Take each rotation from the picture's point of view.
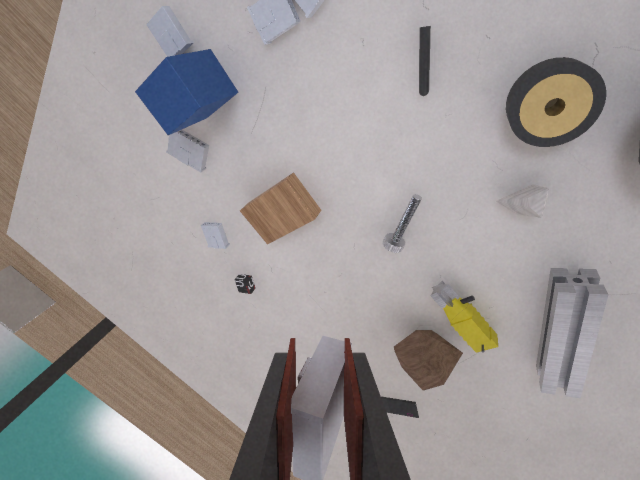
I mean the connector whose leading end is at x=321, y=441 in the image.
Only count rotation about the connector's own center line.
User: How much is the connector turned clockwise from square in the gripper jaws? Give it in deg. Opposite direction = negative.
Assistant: 20

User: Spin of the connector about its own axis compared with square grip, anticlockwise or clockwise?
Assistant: clockwise
